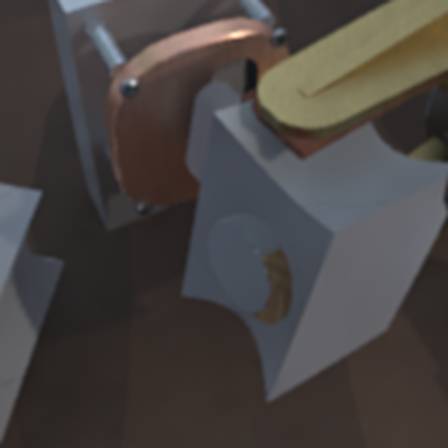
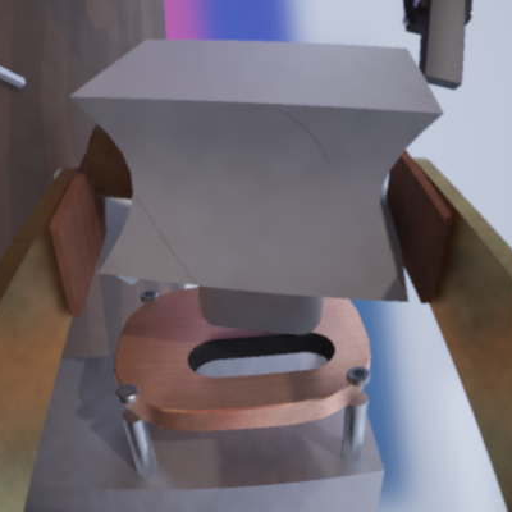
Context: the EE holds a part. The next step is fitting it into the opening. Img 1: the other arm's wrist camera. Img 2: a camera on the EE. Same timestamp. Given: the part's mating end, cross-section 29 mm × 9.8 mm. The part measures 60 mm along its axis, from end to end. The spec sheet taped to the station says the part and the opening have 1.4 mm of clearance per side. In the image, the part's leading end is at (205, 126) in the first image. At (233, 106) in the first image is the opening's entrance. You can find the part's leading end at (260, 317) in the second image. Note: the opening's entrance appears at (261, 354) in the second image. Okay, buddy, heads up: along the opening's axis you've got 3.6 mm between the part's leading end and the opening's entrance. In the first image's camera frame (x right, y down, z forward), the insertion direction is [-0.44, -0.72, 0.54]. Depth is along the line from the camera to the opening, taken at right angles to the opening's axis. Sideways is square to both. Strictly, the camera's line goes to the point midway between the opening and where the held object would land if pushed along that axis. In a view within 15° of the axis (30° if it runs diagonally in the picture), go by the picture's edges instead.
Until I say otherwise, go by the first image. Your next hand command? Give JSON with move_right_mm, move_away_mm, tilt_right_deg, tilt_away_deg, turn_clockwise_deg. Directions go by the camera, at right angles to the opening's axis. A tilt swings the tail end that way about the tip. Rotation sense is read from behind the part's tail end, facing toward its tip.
{"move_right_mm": 8.7, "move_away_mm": 4.1, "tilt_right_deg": -9, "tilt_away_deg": 0, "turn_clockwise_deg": -12}
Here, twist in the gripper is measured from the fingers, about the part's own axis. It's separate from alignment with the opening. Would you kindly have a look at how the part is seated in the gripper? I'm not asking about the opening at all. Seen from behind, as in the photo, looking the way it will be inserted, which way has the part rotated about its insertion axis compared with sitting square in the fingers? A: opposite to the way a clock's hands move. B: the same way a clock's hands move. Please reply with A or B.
B
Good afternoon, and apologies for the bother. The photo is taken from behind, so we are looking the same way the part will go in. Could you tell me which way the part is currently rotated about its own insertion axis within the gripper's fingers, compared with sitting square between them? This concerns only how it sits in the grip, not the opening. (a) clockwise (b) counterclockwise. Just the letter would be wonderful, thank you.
a
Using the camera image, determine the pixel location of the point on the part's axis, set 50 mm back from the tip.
(335, 259)
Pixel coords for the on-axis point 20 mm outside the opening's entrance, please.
(270, 160)
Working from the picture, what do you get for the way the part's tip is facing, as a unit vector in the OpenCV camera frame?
[-0.57, -0.62, 0.54]
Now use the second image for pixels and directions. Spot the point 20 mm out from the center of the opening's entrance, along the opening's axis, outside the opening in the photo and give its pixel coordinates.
(256, 278)
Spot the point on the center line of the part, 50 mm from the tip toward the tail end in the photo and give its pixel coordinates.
(263, 118)
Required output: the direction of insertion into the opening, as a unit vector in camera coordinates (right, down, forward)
[0.09, 0.95, 0.28]
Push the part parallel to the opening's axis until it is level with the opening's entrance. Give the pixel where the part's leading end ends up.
(260, 329)
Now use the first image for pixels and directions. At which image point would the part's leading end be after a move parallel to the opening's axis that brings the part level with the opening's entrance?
(199, 116)
